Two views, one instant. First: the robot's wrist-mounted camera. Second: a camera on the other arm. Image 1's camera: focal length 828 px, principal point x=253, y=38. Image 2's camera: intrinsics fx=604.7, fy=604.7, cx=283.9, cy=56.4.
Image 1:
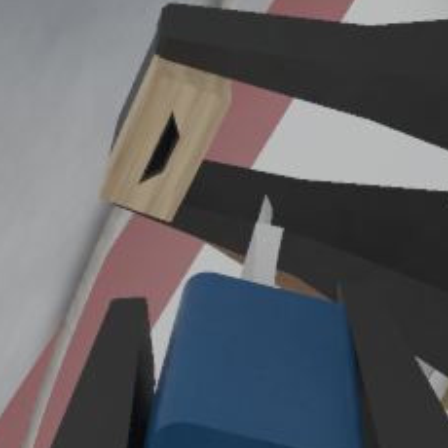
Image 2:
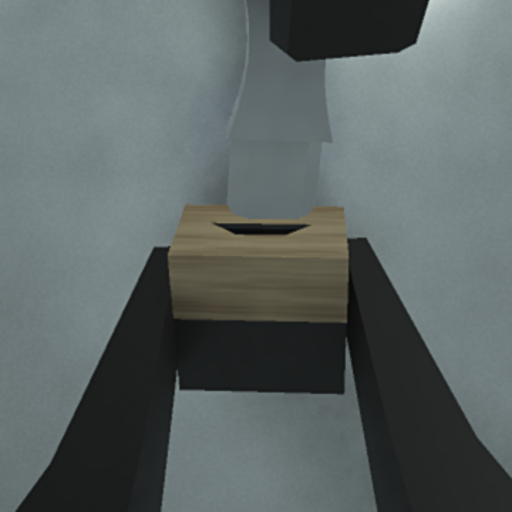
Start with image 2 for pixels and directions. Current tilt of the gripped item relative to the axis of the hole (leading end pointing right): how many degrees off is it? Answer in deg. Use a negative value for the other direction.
-6
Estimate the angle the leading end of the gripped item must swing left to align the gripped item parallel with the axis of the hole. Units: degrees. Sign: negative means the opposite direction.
-6
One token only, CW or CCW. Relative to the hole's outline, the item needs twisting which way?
CW
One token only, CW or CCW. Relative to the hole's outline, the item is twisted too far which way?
CCW
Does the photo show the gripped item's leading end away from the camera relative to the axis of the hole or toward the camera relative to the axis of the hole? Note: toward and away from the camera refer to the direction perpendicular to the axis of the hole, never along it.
Toward
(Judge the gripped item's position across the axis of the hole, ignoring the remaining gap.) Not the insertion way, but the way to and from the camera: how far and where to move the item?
16.3 mm farther from the camera
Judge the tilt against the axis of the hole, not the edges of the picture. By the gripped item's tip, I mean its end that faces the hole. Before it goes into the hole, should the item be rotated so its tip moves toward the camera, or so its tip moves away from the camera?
It should be rotated so its tip moves away from the camera.
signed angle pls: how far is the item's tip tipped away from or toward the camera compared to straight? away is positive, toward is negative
-6°
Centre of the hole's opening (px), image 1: x=163, y=151
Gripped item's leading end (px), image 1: x=261, y=221
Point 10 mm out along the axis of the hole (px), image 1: x=158, y=188
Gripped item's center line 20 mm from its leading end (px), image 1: x=256, y=303
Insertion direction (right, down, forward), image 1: [-0.02, -0.44, 0.90]
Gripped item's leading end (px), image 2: x=271, y=216
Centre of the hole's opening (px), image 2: x=261, y=229
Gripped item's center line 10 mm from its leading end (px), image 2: x=278, y=139
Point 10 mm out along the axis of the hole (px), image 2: x=259, y=172
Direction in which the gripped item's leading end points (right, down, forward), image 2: [-0.09, 0.97, 0.22]
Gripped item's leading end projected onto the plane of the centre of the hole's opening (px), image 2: x=272, y=304
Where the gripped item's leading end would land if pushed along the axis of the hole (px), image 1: x=259, y=171
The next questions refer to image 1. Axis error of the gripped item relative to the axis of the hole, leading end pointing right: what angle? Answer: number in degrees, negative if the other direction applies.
4
